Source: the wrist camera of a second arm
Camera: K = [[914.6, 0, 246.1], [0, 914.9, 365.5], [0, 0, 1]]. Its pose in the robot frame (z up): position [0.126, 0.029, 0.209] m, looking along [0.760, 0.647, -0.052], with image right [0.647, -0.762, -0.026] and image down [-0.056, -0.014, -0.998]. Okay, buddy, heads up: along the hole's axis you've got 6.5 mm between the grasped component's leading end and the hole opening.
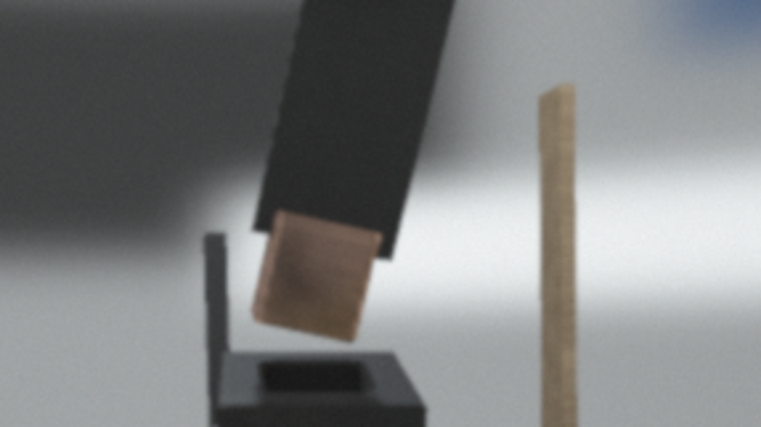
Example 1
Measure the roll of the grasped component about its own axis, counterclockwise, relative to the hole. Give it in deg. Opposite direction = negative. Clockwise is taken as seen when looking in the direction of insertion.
+1
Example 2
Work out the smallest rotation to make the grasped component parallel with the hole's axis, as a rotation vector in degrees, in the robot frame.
[-4, -14, -3]
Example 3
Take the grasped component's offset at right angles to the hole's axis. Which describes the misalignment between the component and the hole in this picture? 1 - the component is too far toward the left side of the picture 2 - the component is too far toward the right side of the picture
1
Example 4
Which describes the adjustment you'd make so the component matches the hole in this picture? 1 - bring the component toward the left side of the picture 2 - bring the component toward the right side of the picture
2
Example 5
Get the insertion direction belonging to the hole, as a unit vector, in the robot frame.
[0.15, 0.16, -0.97]
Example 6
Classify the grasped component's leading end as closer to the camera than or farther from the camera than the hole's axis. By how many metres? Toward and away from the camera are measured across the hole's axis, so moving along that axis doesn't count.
closer, 0.0005 m
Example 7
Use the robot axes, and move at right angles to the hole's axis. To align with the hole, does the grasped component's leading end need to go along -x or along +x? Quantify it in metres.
+x, 0.0016 m
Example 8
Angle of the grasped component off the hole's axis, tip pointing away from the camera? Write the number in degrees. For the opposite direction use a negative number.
-9
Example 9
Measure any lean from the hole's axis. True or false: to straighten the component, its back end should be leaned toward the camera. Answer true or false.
true
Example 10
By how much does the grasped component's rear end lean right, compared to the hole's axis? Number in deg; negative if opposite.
+12
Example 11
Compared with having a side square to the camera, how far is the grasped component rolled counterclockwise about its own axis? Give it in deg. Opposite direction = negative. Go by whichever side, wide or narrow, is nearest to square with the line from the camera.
+6
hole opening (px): (314, 375)
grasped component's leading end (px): (300, 328)
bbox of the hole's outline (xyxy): [262, 361, 373, 390]
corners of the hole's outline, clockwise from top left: (262, 361), (360, 361), (373, 390), (264, 390)
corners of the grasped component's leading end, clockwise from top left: (251, 314), (340, 334), (354, 344), (254, 322)
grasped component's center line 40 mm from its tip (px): (370, 22)
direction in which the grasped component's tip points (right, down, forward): [-0.22, 0.97, 0.12]
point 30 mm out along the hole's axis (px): (319, 146)
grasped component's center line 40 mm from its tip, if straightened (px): (305, 6)
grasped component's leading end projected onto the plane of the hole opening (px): (299, 375)
